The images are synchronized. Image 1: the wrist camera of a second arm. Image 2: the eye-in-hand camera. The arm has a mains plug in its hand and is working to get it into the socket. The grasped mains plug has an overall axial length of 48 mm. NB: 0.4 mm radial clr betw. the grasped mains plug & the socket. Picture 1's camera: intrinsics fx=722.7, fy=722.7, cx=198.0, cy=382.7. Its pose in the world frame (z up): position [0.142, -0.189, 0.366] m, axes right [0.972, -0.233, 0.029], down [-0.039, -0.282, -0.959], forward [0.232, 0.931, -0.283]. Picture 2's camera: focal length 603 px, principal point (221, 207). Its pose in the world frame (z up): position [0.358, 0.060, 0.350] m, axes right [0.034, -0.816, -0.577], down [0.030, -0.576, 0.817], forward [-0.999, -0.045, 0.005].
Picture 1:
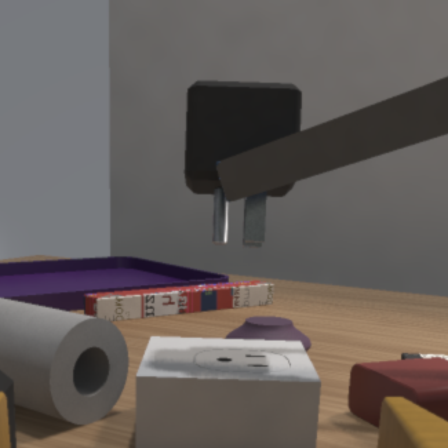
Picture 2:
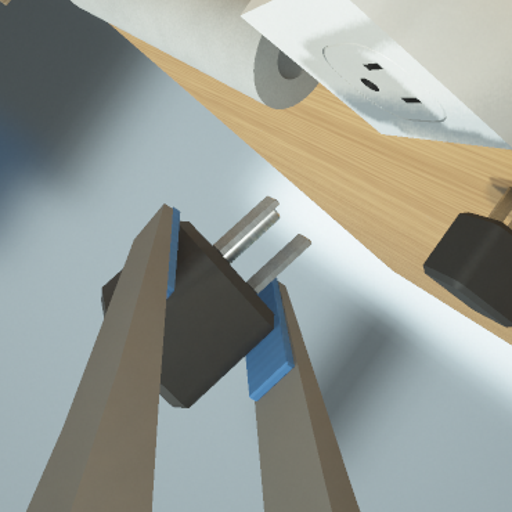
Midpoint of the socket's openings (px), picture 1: (241, 360)
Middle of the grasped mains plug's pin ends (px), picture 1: (237, 244)
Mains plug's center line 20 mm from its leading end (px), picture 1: (240, 182)
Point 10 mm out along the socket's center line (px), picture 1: (242, 331)
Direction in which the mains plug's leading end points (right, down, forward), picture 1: [-0.04, 1.00, 0.06]
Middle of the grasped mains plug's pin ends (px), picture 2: (282, 214)
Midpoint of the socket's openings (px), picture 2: (381, 84)
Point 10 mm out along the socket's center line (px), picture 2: (357, 118)
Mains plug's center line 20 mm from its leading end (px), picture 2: (222, 270)
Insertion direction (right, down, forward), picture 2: [0.58, -0.82, -0.01]
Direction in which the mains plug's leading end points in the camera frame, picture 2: [0.74, -0.67, 0.07]
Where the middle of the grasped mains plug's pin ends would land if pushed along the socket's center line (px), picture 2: (375, 84)
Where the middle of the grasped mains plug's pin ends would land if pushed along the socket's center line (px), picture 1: (232, 360)
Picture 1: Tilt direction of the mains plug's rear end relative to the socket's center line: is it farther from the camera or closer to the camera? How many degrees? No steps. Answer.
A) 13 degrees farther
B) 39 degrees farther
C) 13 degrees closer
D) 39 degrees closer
A
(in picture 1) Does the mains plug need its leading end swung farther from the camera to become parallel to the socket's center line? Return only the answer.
Yes
